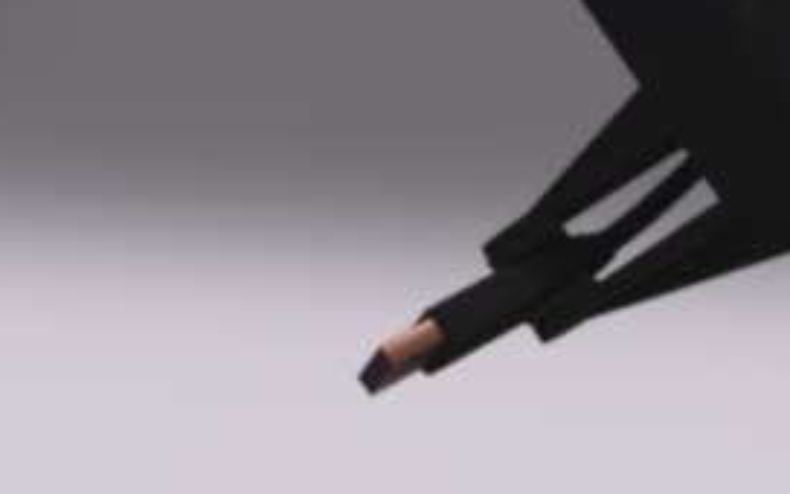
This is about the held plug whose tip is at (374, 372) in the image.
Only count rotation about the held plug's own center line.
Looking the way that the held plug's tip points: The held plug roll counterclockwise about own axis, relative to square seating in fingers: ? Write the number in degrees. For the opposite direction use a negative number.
-5
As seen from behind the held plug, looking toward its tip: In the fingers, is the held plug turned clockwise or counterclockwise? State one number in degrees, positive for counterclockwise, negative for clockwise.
-5
